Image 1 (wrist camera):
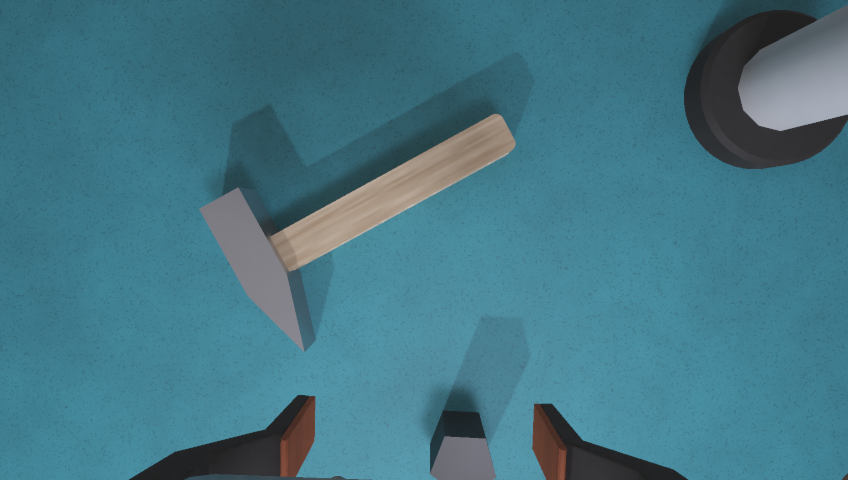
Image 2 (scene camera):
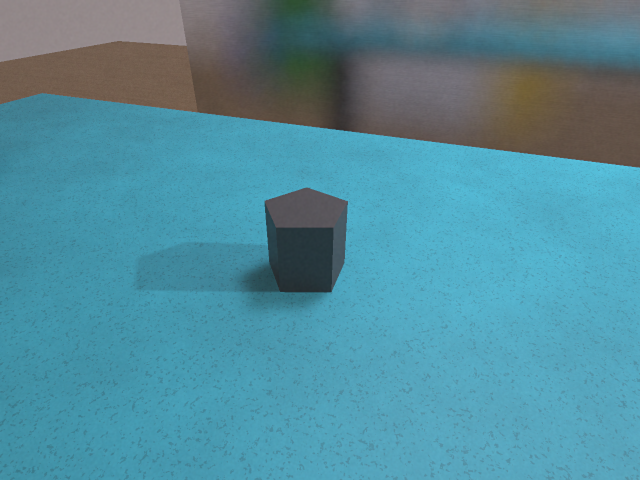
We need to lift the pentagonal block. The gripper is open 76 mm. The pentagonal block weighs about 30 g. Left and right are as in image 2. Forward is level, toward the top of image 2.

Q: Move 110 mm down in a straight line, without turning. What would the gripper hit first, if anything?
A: Nothing
